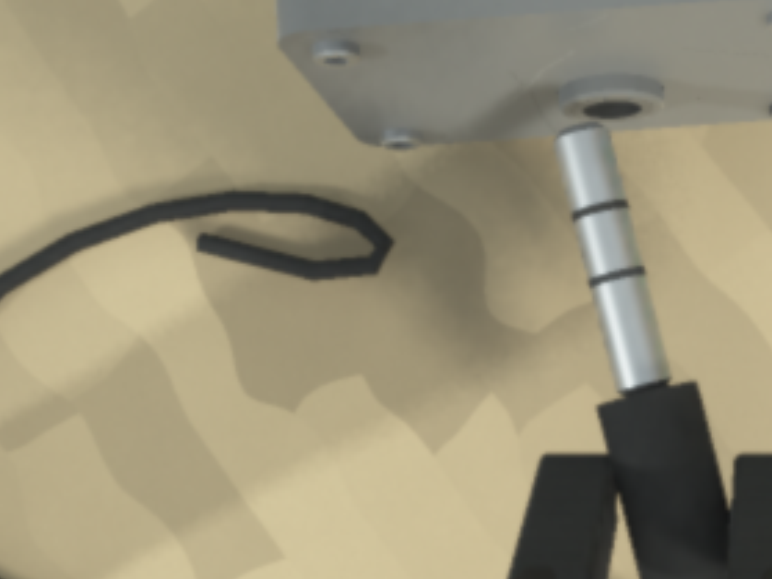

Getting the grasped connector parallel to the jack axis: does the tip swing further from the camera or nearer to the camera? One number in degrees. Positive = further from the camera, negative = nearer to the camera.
+5
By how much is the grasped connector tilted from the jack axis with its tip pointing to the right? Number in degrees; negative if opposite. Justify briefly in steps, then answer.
Tip at (578, 128)
30 mm back along its center line: (646, 393)
If it were straight, that would be at (595, 399)
The difference has a component of 51.0 px to the right
At about 9.27 px/mm, that's 51.0 / 9.27 = 5.5 mm
Its rear end leans asin(5.5 / 30) = 11° that way, so its tip points to the left
=> -11
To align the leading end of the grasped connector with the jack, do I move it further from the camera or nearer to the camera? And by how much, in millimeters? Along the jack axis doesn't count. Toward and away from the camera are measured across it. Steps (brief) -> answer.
Tip at (578, 128), jack at (612, 109)
Gap along the axis ≈ 3.6 mm
Pushed straight in, it lands at (576, 96)
Its miss has a component of 15.0 px nearer to the camera
Scale that way ≈ 2.72 px/mm
Offset = 15.0 / 2.72 = 5.5 mm
=> Further, 5.5 mm
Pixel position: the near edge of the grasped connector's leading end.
(578, 123)
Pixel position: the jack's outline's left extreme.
(581, 111)
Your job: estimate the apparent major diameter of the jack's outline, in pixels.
60 px
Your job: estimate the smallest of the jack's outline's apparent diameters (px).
18 px
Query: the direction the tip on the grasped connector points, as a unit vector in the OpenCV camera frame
[-0.25, -0.97, 0.02]
